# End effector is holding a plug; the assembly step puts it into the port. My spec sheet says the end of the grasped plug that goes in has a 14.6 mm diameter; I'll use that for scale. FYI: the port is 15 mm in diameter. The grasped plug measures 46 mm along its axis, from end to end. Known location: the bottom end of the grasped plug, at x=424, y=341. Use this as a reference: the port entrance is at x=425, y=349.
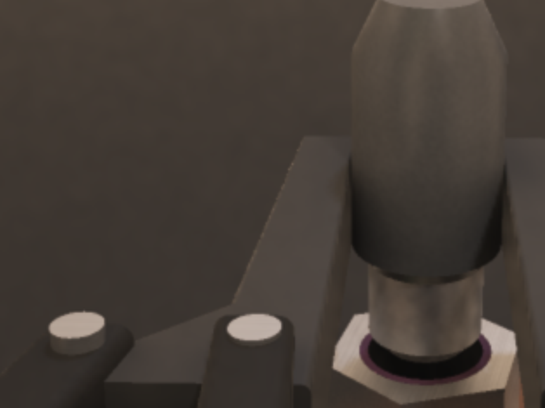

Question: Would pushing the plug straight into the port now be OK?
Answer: Yes. It's lined up and straight, so slide it straight in.

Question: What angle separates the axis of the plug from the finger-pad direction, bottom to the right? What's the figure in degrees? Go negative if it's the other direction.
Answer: -1

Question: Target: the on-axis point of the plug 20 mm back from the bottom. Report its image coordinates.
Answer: x=427, y=197

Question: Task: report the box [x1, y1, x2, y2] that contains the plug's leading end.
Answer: [385, 321, 463, 362]

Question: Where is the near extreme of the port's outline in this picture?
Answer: x=425, y=380

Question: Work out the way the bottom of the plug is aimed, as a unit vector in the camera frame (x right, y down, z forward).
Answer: [-0.01, 0.97, 0.24]

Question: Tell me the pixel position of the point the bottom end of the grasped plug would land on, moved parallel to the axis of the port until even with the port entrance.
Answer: x=424, y=349

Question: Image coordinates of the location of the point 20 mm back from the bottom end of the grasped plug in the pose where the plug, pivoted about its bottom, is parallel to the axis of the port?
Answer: x=425, y=196
